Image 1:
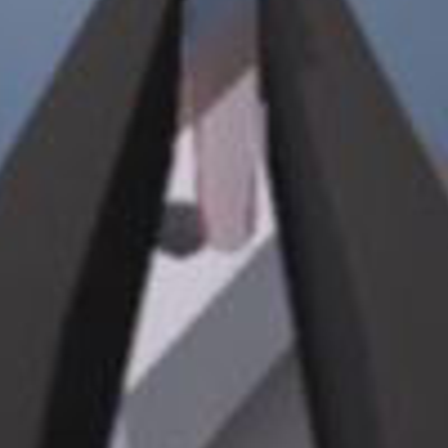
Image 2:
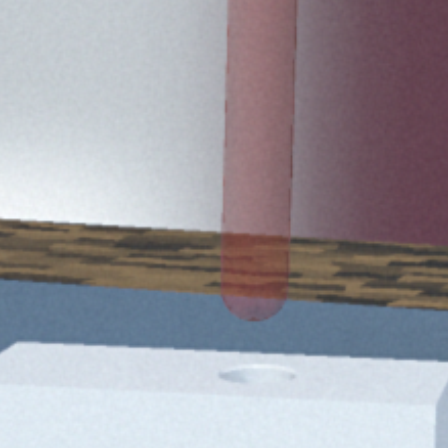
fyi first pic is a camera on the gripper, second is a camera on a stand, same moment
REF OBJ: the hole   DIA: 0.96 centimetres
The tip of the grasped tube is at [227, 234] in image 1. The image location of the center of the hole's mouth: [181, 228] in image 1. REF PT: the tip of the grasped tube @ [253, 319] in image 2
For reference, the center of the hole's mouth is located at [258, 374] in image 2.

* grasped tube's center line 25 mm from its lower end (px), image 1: [226, 157]
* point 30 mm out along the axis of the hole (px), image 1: [178, 134]
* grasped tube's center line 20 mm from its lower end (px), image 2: [258, 169]
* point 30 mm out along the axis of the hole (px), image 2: [259, 140]
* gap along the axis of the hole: 5.3 mm
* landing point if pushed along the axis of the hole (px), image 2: [253, 359]
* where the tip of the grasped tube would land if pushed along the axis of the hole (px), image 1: [226, 248]
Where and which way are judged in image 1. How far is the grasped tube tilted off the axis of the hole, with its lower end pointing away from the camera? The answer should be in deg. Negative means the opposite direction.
1
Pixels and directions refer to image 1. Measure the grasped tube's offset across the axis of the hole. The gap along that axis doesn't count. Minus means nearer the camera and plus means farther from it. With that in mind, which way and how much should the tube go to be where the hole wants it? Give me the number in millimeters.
+3.4 mm
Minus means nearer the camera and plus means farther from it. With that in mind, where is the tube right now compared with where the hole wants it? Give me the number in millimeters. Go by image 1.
-3.4 mm
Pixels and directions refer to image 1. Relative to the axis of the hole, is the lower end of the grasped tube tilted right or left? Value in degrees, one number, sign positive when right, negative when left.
1
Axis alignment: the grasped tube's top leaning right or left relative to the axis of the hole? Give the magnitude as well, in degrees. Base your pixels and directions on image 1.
1° left
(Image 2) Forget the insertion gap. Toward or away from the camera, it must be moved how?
Toward the camera
